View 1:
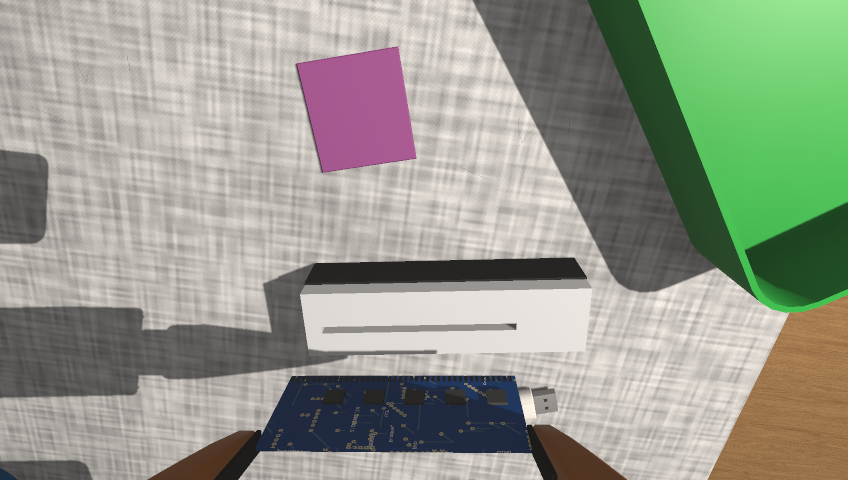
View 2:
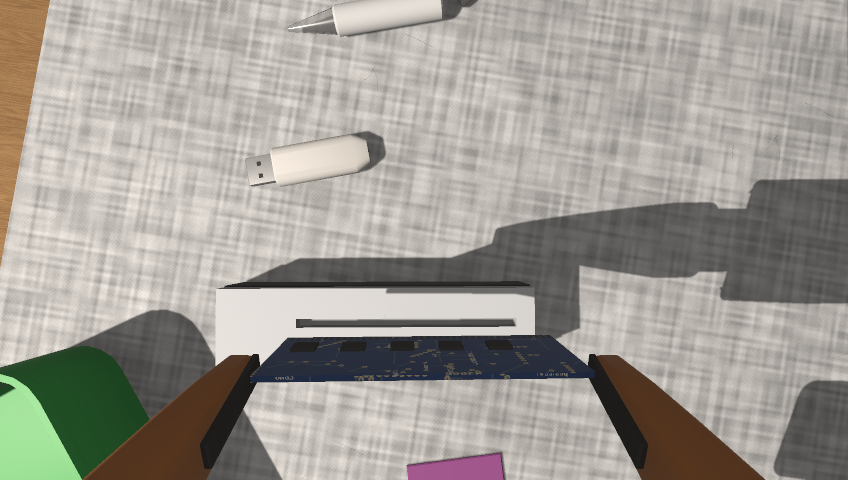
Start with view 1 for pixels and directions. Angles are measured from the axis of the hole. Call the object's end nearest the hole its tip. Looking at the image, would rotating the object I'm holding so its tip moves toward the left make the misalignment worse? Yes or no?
No

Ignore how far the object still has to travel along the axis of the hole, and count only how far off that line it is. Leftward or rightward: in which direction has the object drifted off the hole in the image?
Leftward

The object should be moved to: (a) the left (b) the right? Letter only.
b

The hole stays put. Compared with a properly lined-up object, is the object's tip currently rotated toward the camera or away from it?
The tip is rotated 4° away from the camera.

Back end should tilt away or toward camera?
away
